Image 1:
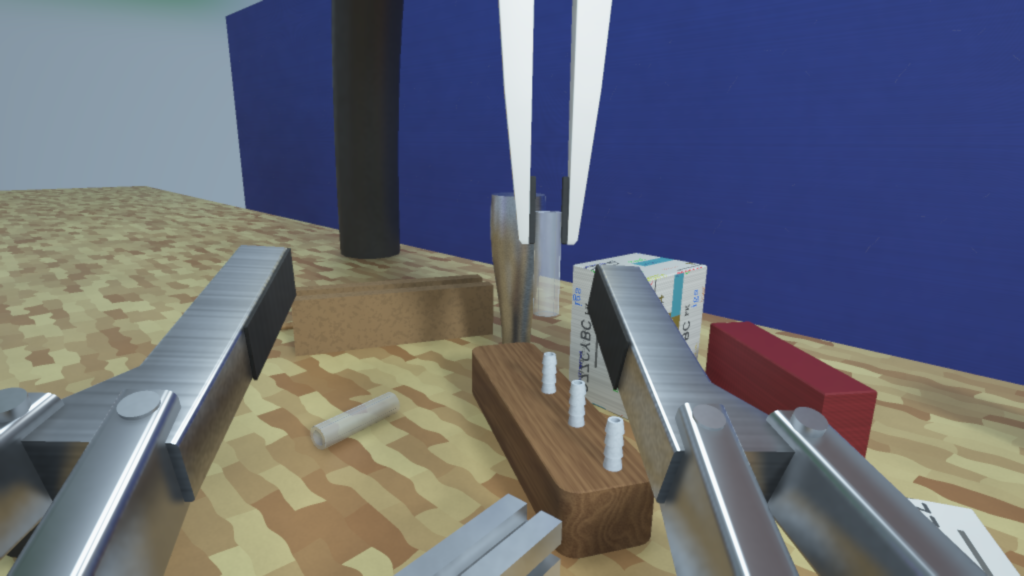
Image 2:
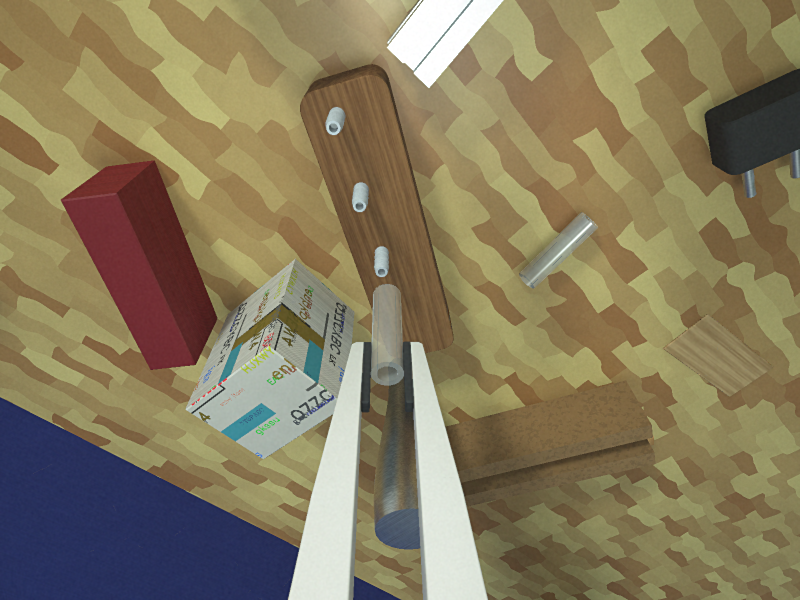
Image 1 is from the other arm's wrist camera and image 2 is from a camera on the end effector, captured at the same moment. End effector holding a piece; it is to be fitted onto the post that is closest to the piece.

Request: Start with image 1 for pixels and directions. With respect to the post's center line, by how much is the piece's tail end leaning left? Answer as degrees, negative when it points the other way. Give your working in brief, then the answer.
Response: Leading end at [545, 313]
30 mm back along its center line: [547, 240]
If it were straight, that would be at [547, 240]
The difference has a component of 0.3 px left
At about 2.54 px/mm, that's 0.3 / 2.54 = 0.1 mm
Its tail end leans asin(0.1 / 30) = 0° that way
Answer: 0

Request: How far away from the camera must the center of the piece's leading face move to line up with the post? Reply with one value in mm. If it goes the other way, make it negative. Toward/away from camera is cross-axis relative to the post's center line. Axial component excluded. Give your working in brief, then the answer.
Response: Image 1: leading end at [545, 313], post at [549, 354]
Image 2: leading end at [387, 294], post at [381, 272]
Let g be the gap along the axis, d the offset away from image 1's camera, and s the offset to the right in image 1
s ≈ -2.1 mm
In image 1 it looks 16.2 mm out along the axis: 0.93 g + 0.36 d = 16.2
In image 2 it looks 8.5 mm out along the axis: 0.51 g + 0.86 d - 0.06 s = 8.5
Solving: g = 17.7 mm, d = -0.8 mm
Answer: 0.8

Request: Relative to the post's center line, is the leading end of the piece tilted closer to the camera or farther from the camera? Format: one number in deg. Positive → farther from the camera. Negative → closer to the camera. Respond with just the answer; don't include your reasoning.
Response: -3
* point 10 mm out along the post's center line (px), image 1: [550, 331]
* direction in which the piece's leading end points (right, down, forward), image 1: [-0.01, 0.98, 0.19]
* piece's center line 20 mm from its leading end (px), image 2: [387, 329]
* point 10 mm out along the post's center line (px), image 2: [381, 285]
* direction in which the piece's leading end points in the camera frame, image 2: [-0.02, -0.60, 0.80]
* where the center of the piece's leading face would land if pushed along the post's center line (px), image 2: [386, 271]
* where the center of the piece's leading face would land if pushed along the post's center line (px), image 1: [544, 354]
